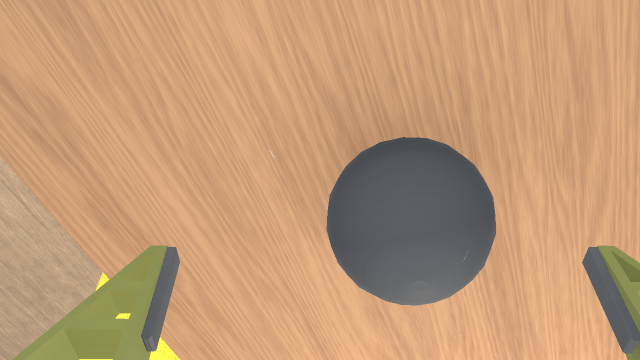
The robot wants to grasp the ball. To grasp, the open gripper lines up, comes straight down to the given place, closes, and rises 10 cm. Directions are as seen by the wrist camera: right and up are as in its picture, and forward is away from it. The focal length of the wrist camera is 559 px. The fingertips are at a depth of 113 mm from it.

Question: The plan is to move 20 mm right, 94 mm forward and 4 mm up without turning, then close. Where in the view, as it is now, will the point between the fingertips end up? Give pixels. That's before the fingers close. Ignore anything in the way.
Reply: (407, 209)

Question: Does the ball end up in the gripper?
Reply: Yes
